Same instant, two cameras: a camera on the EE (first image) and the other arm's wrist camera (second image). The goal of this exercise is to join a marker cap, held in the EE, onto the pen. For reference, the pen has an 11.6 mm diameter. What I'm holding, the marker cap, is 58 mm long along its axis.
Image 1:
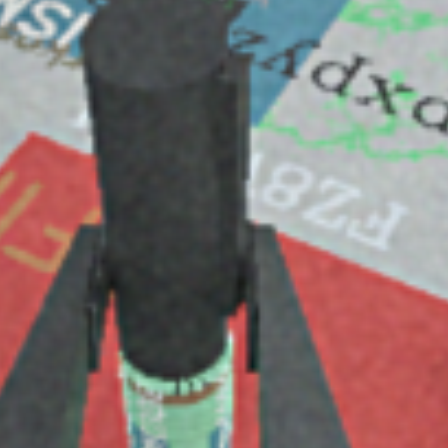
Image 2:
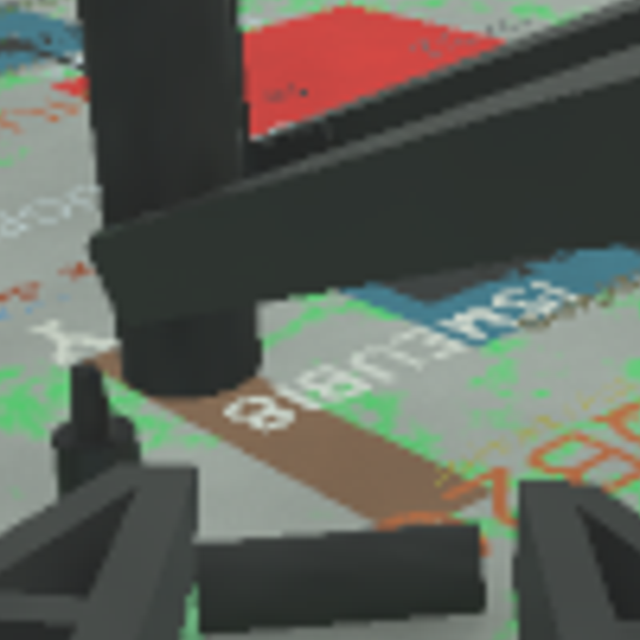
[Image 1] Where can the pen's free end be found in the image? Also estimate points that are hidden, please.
(171,264)
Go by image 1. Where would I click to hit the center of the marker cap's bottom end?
(173,335)
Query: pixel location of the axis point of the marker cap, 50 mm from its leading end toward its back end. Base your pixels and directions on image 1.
(157,88)
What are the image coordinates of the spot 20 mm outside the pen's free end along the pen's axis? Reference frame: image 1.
(167,177)
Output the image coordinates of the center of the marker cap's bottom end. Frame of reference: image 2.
(192,369)
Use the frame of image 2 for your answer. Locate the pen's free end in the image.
(84,367)
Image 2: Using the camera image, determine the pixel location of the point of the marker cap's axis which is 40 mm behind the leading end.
(156,38)
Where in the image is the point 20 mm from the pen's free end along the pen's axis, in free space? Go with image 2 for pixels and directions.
(63,211)
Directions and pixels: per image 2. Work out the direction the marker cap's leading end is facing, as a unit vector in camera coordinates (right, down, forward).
[0.06, 0.92, 0.38]
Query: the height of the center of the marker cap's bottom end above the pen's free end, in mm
1.2 mm
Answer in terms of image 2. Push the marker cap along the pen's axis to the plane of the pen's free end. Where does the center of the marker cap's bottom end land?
(193,378)
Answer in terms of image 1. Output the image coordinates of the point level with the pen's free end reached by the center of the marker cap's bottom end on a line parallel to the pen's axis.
(173,340)
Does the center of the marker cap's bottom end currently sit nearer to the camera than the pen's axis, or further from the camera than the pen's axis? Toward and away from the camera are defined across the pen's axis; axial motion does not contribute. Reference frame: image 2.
Nearer
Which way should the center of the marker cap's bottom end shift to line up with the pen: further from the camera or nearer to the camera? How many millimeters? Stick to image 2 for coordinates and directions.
Further, 7.1 mm
